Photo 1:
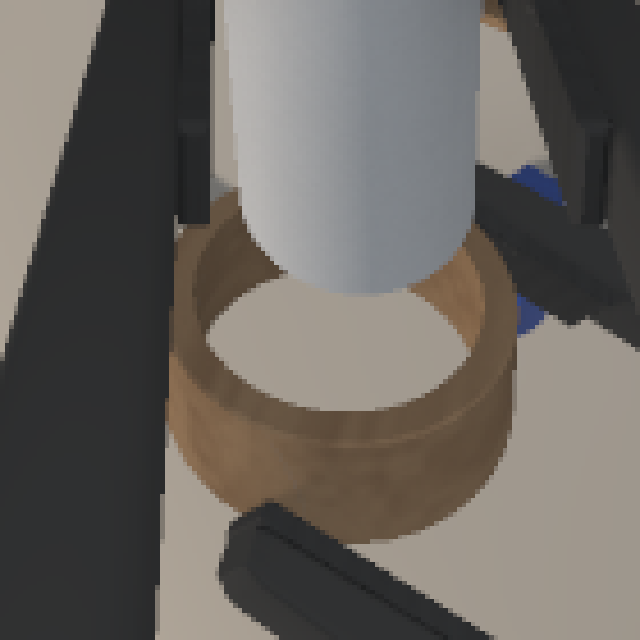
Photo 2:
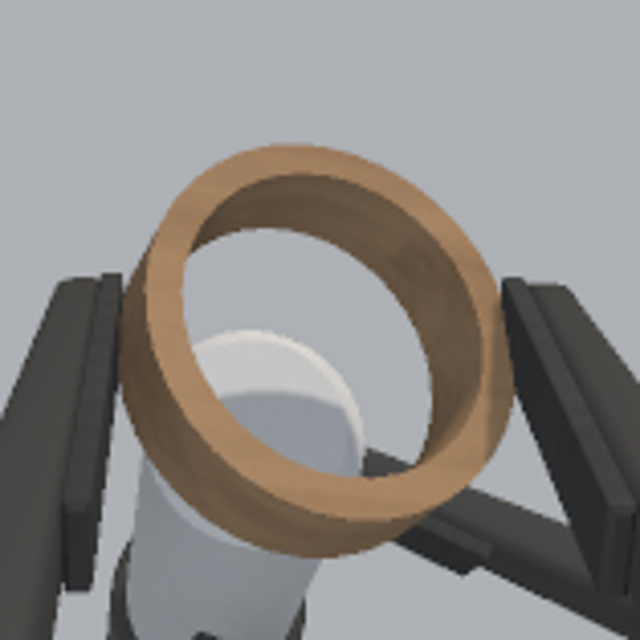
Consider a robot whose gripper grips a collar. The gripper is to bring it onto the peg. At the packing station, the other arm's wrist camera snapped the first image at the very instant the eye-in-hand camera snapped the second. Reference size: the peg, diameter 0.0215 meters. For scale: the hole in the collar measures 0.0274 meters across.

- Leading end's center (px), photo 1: (337, 287)
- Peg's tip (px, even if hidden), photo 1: (356, 199)
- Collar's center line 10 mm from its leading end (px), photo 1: (336, 373)
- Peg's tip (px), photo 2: (257, 424)
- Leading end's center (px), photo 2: (293, 363)
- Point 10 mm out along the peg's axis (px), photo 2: (270, 380)
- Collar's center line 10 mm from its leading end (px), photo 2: (333, 316)
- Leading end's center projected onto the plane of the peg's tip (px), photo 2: (279, 409)
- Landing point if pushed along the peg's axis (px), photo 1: (334, 215)
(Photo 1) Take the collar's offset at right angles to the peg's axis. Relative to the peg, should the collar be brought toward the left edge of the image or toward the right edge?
It should be brought toward the right edge.
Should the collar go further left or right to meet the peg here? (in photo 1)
right
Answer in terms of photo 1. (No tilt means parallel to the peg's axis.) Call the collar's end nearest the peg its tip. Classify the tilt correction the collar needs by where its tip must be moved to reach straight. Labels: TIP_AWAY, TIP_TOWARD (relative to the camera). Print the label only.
TIP_TOWARD
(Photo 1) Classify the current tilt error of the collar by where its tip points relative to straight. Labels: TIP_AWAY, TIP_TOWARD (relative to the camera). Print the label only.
TIP_AWAY
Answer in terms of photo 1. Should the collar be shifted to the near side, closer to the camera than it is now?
No
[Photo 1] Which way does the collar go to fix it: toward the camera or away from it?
Away from the camera, 2 mm.
